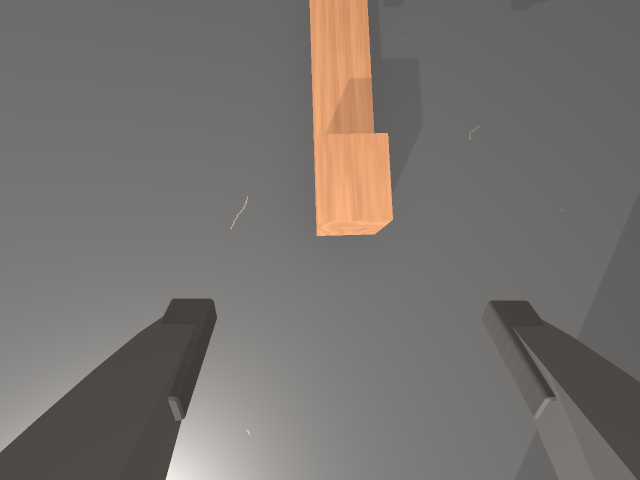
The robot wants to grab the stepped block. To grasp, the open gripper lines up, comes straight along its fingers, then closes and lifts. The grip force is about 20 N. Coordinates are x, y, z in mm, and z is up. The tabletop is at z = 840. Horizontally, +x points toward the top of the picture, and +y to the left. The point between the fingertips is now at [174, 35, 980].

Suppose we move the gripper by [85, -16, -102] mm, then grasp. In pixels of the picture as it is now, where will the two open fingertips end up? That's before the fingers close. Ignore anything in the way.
[297, 145] and [418, 147]

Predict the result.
It's held firmly, and lifts cleanly.

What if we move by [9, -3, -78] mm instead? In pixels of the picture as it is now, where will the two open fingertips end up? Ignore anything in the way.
[266, 278] and [410, 279]

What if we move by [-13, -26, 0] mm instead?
[314, 358] and [583, 359]
